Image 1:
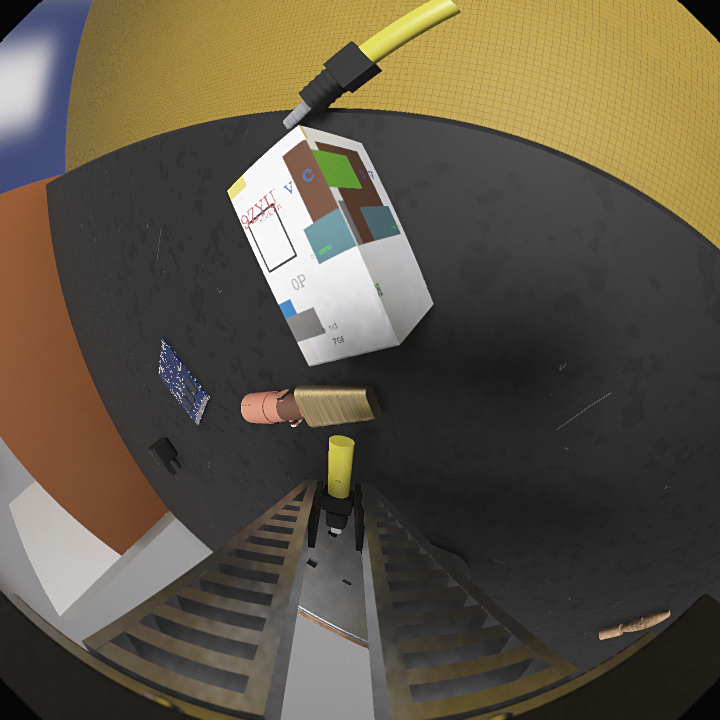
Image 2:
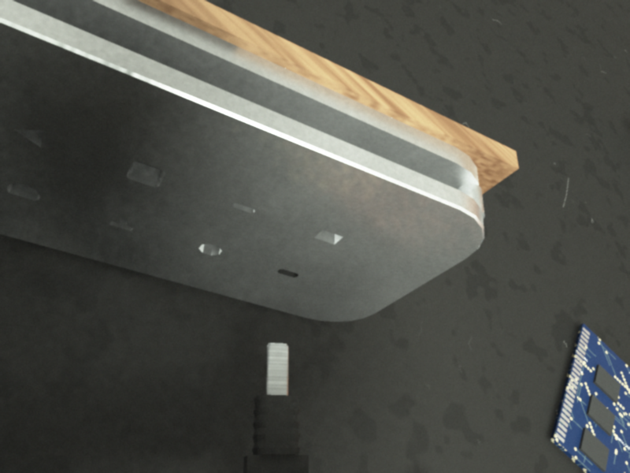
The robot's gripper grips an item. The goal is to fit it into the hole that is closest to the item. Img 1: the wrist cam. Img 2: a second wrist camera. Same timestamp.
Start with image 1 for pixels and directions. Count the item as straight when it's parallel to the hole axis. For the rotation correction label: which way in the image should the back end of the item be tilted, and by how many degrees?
Right, 5°
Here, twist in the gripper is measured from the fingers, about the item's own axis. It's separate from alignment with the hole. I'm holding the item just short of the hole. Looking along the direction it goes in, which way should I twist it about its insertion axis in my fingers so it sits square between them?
Counterclockwise
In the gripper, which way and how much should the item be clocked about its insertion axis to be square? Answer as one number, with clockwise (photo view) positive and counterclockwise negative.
-12°
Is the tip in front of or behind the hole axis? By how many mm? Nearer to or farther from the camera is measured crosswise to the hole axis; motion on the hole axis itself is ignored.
6 mm in front
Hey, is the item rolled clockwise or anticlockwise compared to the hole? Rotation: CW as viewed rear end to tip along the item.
Anticlockwise
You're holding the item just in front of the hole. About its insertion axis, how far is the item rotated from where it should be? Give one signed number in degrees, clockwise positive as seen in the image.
-15°
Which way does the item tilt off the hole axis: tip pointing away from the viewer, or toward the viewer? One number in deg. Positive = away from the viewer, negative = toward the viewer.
-5
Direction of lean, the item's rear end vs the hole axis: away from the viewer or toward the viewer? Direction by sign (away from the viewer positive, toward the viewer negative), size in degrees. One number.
5
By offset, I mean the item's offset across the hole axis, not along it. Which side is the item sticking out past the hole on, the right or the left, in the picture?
right
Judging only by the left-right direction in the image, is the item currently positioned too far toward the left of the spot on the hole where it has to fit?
No
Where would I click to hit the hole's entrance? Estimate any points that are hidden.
(332, 534)
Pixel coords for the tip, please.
(336, 532)
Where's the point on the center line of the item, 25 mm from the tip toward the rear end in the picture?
(337, 502)
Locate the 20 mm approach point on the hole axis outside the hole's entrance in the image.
(336, 519)
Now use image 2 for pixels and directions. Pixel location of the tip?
(277, 344)
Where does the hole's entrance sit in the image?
(288, 273)
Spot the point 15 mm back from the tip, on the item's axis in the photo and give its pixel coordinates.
(276, 421)
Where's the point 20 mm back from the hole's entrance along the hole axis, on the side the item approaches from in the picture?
(280, 356)
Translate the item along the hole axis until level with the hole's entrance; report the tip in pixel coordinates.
(285, 259)
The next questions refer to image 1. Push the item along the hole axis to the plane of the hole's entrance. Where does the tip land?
(332, 545)
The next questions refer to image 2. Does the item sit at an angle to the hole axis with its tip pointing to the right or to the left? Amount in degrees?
5° left
